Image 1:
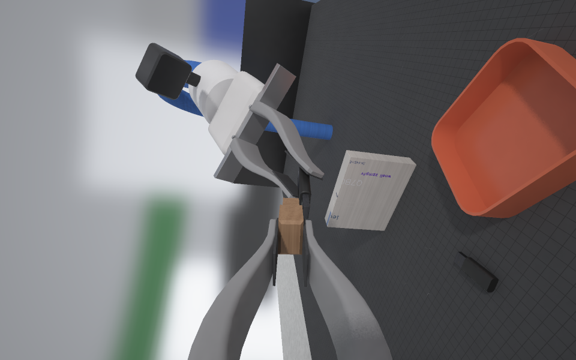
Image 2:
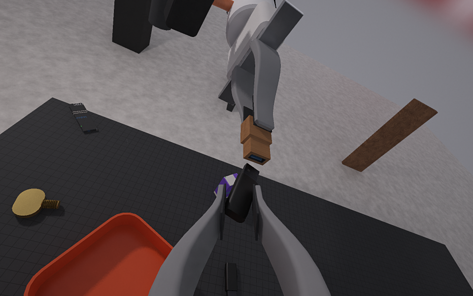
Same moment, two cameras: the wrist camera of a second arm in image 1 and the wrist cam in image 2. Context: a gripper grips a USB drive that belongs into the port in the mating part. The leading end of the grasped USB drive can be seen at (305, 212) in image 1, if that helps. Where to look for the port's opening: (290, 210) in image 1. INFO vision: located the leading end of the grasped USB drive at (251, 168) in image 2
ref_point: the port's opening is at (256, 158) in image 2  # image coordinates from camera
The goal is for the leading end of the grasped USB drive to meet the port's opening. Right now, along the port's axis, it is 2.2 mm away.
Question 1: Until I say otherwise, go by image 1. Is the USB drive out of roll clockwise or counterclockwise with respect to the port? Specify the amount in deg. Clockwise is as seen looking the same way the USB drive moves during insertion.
2° counterclockwise
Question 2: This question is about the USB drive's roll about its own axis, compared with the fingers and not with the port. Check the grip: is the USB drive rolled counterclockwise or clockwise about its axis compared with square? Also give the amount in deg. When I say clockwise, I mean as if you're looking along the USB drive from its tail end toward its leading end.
31° clockwise
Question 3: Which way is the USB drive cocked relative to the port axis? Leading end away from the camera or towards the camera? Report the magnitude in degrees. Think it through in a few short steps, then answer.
Leading end at (305, 212)
30 mm back along its center line: (303, 183)
If it were straight, that would be at (303, 196)
The difference has a component of 13.1 px towards the camera
At about 1.24 px/mm, that's 13.1 / 1.24 = 10.6 mm
Its tail end leans asin(10.6 / 30) = 21° that way, so its leading end points away from the camera
Answer: 21° away
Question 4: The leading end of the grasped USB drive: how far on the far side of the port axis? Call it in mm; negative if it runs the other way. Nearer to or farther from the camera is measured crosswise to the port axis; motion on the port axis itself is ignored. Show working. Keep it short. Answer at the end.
Image 1: leading end at (305, 212), port at (290, 210)
Image 2: leading end at (251, 168), port at (256, 158)
Let g be the gap along the axis, d the offset away from image 1's camera, and s the offset to the right in image 1
s ≈ 9.8 mm
In image 1 it looks -1.5 mm out along the axis: 0.42 g - 0.91 d + 0.06 s = -1.5
In image 2 it looks 7.2 mm out along the axis: 0.82 g + 0.38 d + 0.43 s = 7.2
Solving: g = 2.1 mm, d = 3.3 mm
Answer: 3.3
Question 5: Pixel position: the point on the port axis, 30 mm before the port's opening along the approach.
(290, 193)
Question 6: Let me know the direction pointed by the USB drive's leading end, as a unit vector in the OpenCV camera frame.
[0.01, 0.63, -0.78]
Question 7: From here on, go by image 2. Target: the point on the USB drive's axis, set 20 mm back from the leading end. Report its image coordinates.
(244, 188)
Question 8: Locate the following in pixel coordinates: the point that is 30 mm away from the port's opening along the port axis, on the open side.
(258, 196)
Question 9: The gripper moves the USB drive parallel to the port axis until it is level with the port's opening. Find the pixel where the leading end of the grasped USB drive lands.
(251, 166)
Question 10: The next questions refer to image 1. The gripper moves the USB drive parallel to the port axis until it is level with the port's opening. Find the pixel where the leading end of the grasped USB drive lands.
(305, 214)
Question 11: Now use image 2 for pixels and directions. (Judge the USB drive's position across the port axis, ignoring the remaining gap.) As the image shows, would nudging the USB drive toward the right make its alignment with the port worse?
No
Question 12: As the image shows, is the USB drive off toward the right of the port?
No
